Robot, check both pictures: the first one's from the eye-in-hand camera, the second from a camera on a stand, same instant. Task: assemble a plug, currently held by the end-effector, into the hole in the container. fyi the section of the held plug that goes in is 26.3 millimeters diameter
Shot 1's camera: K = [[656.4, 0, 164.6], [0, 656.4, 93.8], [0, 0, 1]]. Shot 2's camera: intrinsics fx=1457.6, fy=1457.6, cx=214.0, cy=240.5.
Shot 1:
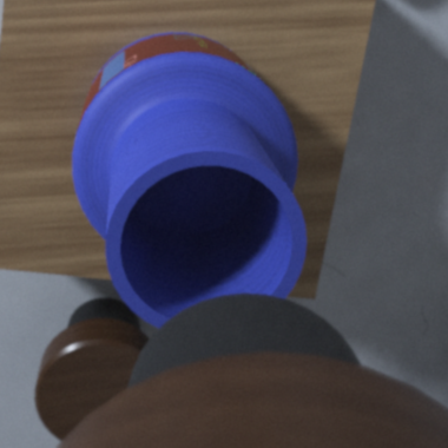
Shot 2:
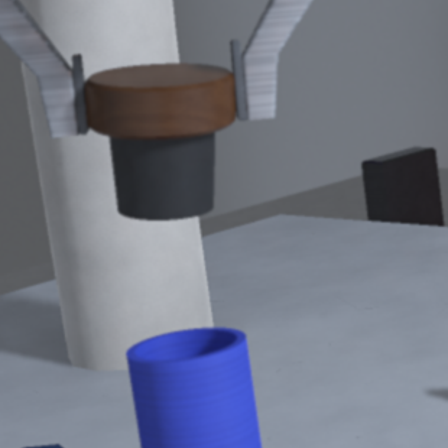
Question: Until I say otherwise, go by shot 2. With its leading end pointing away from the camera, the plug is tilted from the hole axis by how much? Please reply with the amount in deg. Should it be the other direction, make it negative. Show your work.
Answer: If it were straight, the plug would be seen about 81° from end-on
It's seen about 75° from end-on
Its tail end leans 81 - 75 = 6° towards the camera, so its leading end points away from the camera
Answer: 6
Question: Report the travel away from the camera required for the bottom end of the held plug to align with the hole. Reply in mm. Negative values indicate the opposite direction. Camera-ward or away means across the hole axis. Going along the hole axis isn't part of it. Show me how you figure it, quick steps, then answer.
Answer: Shot 2: leading end at (165, 208), hole at (186, 344)
Shot 1: leading end at (247, 407), hole at (206, 247)
Let g be the gap along the axis, d the offset away from shot 2's camera, and s the offset to the right in shot 2
s ≈ 0.0 mm
In shot 2 it looks 34.5 mm out along the axis: 0.97 g + 0.25 d = 34.5
In shot 1 it looks 16.2 mm out along the axis: 0.45 g + 0.87 d - 0.2 s = 16.2
Solving: g = 35.5 mm, d = 0.3 mm
Answer: -0.3
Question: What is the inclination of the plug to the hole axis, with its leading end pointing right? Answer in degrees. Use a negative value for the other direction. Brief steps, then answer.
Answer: Leading end at (165, 208)
30 mm back along its center line: (160, 90)
If it were straight, that would be at (148, 89)
The difference has a component of 11.9 px right
At about 4.06 px/mm, that's 11.9 / 4.06 = 2.9 mm
Its tail end leans asin(2.9 / 30) = 6° that way, so its leading end points left
Answer: -6
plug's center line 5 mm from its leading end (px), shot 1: (251, 439)
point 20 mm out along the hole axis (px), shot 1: (225, 319)
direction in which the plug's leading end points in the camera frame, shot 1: [0.05, -0.13, 0.99]
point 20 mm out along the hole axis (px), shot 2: (174, 268)
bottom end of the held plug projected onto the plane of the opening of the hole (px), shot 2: (186, 344)
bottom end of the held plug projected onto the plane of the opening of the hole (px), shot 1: (206, 248)
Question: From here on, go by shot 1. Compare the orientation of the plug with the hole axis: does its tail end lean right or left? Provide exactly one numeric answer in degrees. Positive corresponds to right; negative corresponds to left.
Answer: -4
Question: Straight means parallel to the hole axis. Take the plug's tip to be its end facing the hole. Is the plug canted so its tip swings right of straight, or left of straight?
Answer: Right
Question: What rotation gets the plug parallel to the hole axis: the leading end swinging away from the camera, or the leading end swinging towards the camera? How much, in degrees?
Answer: towards, 6°
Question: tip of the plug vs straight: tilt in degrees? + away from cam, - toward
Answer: +6°
